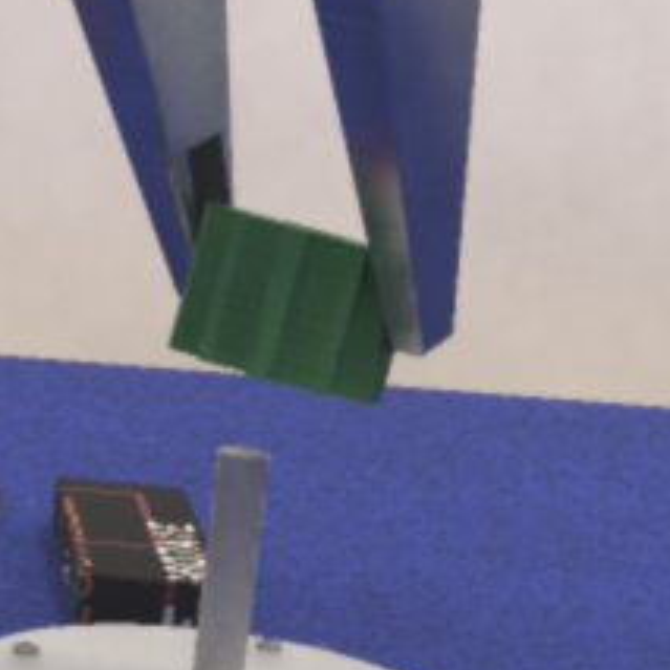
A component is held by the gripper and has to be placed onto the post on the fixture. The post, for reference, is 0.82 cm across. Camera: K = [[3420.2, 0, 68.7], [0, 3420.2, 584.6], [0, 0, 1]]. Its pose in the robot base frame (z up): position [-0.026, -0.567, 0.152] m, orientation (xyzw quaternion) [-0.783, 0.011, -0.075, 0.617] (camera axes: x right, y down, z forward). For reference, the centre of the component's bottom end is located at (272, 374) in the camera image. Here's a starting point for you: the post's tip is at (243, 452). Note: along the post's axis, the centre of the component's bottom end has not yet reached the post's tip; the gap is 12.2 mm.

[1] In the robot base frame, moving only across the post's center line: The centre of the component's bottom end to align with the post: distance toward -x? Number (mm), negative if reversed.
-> 3.7
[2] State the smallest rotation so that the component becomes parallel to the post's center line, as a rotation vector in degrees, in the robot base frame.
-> [4, -10, 0]
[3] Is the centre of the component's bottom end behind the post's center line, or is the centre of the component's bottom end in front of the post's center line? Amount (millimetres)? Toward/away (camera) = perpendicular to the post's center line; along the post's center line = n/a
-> Unclear from this view: probably between 2.0 mm in front and 10.0 mm behind. I'd look again from closer, or from another side.
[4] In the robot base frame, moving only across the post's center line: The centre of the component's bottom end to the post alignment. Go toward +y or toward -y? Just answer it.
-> -y
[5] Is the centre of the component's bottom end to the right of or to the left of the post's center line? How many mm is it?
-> 3.0 mm right
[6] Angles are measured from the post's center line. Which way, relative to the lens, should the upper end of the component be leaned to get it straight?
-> Toward the lens
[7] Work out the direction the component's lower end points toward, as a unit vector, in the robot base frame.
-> [-0.17, -0.06, -0.98]
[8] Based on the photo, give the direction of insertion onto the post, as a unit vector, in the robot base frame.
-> [0.00, 0.00, -1.00]
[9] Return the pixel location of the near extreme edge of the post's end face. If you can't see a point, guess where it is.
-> (243, 457)
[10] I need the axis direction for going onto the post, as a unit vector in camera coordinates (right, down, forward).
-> [-0.10, 0.97, 0.23]
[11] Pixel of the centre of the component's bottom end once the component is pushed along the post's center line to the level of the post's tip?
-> (263, 450)
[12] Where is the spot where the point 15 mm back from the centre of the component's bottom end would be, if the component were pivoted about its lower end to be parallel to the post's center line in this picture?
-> (283, 279)
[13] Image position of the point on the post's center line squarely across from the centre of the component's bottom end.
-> (252, 376)
